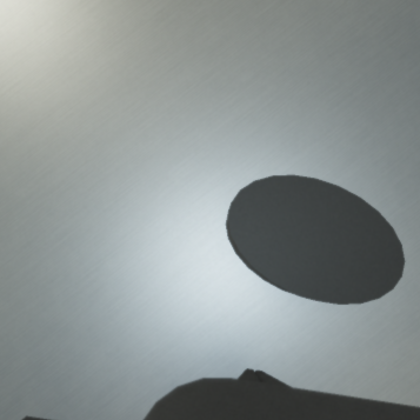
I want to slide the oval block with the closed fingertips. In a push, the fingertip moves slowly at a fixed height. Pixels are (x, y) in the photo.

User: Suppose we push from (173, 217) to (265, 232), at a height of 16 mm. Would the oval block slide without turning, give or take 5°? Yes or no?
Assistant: Yes
